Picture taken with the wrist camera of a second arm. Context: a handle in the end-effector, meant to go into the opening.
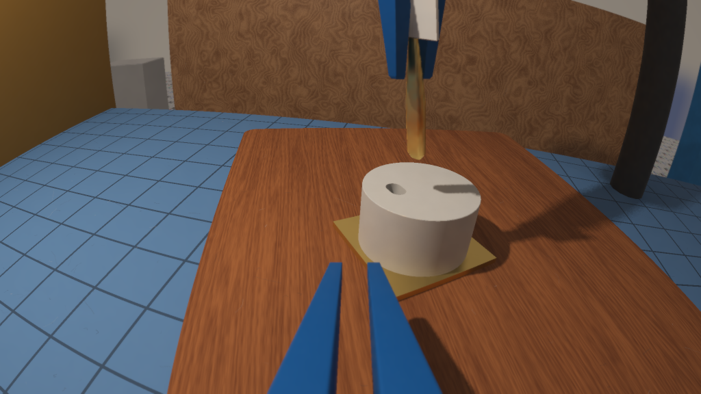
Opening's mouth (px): [395, 188]
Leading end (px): [416, 157]
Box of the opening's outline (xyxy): [385, 183, 406, 194]
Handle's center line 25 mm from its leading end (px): [416, 122]
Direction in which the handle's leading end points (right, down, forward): [0.10, 0.77, 0.63]
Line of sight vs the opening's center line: 62 degrees
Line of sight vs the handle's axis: 57 degrees

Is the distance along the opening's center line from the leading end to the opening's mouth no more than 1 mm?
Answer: No
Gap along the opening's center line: 26 mm
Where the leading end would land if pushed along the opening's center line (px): [411, 192]
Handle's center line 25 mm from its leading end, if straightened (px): [421, 120]

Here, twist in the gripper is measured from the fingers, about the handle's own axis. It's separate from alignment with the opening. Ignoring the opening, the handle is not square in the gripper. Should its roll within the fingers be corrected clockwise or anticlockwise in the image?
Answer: Clockwise

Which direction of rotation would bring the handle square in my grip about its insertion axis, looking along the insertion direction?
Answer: Clockwise

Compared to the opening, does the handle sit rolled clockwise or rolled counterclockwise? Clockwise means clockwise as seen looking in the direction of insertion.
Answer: Counterclockwise

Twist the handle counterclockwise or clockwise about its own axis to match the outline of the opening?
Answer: Clockwise

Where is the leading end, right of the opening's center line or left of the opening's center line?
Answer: Right

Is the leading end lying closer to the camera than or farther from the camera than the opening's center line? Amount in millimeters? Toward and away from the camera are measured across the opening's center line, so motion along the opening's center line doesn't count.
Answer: 2 mm closer

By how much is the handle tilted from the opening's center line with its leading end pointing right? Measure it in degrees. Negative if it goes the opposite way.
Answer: 7

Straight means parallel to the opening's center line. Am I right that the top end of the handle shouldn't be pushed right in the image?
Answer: No

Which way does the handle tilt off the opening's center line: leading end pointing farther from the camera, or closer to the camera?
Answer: Farther

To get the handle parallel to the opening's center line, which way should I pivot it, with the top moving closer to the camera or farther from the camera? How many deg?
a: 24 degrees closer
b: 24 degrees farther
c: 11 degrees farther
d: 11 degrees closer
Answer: c
